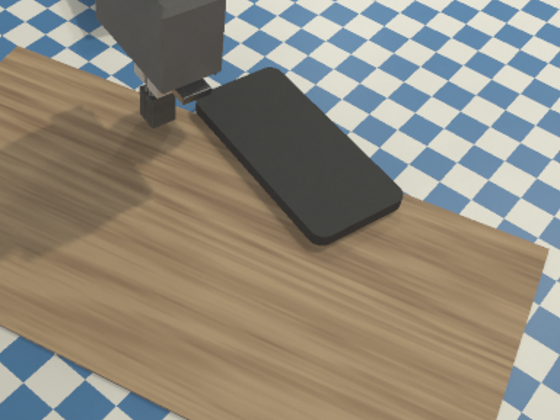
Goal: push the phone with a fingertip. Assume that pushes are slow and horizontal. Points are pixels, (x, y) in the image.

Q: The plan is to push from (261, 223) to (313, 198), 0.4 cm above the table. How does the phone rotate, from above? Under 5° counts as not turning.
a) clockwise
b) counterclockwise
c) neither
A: b
